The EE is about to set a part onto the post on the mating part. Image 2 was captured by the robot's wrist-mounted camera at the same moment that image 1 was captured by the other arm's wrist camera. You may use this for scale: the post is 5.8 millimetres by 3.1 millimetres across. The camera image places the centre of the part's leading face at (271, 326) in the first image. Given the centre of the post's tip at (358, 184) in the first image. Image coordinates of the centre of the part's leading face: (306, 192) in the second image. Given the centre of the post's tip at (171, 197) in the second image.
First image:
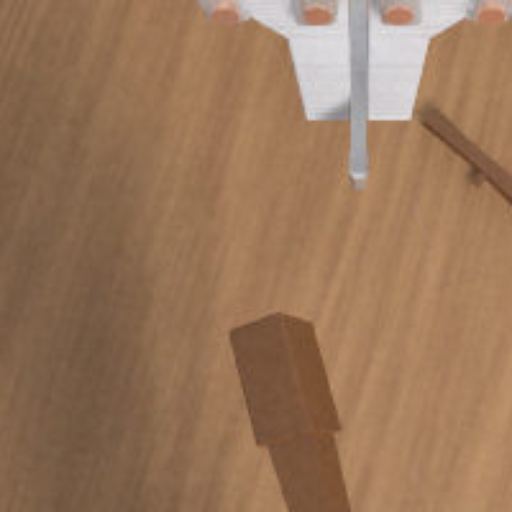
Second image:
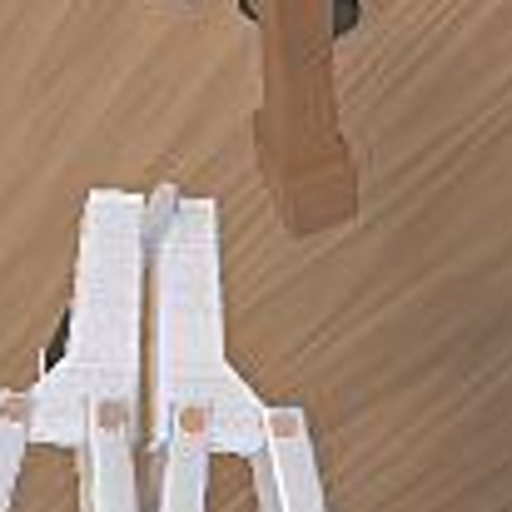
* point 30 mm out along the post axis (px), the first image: (358, 341)
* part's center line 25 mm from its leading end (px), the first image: (310, 474)
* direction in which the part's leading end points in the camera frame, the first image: [-0.27, -0.85, 0.45]
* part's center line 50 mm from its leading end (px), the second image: (295, 33)
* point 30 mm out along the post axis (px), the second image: (208, 136)
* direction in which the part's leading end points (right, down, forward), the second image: [0.03, 0.47, 0.88]
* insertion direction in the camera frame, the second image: [-0.24, 0.39, 0.89]
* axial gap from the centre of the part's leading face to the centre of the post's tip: 0.0297 m
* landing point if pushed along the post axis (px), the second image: (259, 246)
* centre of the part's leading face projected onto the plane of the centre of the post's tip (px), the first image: (278, 166)

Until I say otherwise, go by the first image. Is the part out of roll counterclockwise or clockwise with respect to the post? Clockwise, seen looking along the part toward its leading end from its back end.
counterclockwise

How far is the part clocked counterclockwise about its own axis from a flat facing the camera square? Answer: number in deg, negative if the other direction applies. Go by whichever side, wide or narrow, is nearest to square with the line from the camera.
+24

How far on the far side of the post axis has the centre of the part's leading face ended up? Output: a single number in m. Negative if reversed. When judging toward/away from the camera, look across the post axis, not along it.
-0.0062

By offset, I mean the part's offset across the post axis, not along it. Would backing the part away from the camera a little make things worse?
No

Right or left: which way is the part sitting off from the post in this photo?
left

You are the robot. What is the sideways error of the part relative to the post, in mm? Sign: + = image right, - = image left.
-14.5 mm

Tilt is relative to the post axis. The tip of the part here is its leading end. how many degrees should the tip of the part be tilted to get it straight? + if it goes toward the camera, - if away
-3°

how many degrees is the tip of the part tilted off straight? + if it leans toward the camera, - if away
+3°

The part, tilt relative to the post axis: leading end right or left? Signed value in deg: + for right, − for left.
-16

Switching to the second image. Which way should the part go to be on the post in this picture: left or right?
left

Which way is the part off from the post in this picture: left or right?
right
